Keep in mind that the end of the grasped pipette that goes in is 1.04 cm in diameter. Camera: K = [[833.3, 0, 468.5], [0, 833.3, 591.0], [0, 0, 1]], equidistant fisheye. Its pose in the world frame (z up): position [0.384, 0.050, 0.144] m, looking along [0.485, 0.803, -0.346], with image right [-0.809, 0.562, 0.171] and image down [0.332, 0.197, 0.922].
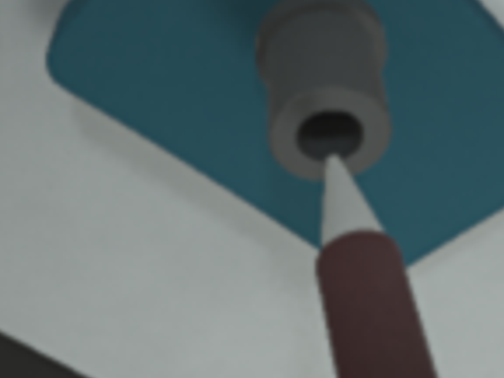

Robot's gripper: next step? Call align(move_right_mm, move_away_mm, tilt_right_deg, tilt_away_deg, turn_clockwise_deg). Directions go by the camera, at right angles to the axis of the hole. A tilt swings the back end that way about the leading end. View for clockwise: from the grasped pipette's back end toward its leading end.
align(0.0, -0.4, -4, 5, 0)
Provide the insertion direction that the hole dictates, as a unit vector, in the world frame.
[0.00, 0.00, -1.00]
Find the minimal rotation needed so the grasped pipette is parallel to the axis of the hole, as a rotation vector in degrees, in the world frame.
[-1, 6, 0]
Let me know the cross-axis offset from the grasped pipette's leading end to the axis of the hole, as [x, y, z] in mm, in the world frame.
[-0.2, -0.3, 0.0]
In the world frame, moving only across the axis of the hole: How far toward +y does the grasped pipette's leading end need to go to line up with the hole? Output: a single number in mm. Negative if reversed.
-0.3
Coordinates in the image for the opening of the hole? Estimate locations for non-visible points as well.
[330, 136]
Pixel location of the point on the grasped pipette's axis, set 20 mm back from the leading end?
[351, 234]
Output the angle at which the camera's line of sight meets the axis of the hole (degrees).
37
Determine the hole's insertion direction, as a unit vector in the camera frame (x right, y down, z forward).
[-0.17, -0.92, 0.35]
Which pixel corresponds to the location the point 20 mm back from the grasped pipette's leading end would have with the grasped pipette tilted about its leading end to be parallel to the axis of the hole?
[343, 244]
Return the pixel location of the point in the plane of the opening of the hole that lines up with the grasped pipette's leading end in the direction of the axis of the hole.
[330, 138]
